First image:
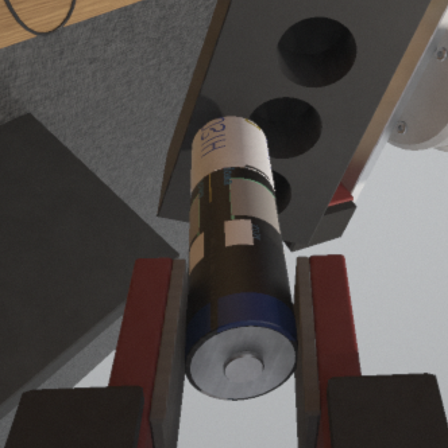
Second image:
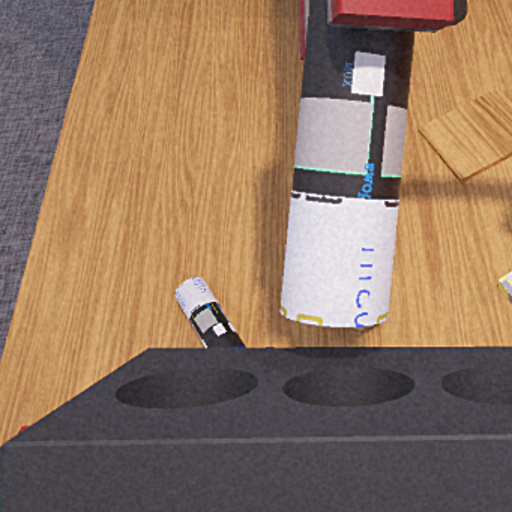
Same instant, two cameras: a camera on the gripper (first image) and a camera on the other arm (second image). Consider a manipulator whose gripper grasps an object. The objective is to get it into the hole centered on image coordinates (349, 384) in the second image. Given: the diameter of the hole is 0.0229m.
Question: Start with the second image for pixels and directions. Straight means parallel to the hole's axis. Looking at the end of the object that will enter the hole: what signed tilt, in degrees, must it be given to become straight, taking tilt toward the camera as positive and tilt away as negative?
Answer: 2.0°
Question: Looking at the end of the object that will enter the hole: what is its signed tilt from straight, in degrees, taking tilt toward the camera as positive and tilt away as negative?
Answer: -2.0°
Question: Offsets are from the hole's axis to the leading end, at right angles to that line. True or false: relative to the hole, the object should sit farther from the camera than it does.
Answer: False
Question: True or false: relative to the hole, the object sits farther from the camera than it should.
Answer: True
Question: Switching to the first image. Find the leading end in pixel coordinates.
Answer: [229, 147]
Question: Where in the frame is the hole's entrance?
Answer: [284, 128]
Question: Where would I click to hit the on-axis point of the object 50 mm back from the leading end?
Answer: [238, 280]
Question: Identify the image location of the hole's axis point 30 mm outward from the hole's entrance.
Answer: [291, 197]
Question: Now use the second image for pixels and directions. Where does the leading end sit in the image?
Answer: [334, 315]
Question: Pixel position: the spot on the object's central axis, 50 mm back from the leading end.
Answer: [358, 63]
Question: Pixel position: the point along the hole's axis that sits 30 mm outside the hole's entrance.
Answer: [352, 213]
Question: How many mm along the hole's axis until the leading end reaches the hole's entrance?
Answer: 9.1 mm
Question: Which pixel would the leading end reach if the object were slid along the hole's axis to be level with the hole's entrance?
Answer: [333, 361]
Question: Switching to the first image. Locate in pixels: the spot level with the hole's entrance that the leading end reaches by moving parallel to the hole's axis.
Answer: [230, 128]
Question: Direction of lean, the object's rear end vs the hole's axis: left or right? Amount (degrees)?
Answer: Right, 3.1 degrees
